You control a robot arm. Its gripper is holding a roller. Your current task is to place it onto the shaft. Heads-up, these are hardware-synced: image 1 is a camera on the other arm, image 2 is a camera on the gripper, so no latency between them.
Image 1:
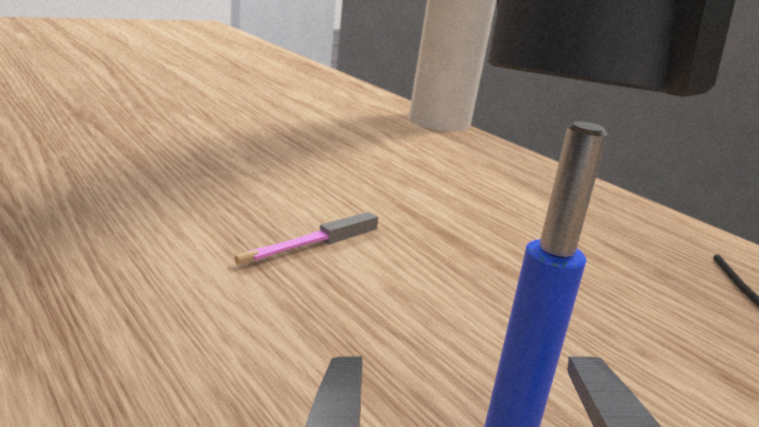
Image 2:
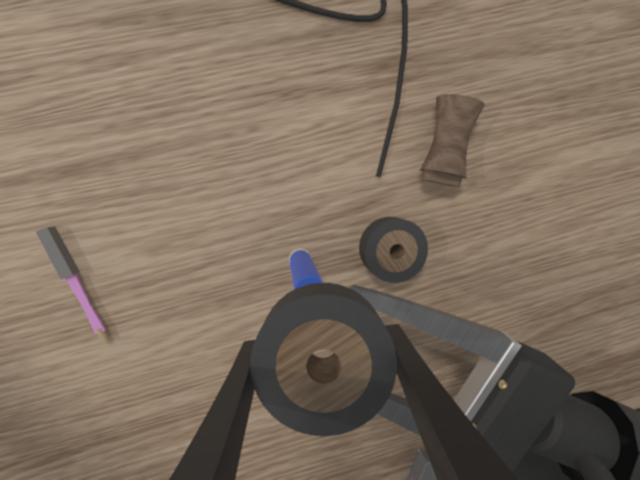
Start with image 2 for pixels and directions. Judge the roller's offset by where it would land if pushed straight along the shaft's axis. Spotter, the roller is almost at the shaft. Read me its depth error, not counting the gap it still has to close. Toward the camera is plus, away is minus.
-4.7 mm

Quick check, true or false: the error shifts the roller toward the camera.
False

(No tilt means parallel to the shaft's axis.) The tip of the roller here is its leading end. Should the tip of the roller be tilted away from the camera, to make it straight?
No

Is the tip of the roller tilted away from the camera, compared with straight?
Yes

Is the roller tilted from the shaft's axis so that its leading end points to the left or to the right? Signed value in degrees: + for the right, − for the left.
6
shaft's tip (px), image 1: (588, 126)
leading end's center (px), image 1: (585, 80)
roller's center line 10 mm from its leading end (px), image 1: (595, 37)
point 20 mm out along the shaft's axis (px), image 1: (609, 44)
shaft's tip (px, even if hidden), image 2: (318, 318)
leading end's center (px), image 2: (322, 343)
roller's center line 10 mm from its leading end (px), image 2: (323, 354)
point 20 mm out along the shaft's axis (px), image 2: (325, 342)
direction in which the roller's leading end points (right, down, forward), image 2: [0.00, -0.07, 1.00]
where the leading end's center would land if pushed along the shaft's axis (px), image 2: (319, 329)
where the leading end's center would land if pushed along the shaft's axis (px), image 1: (574, 126)
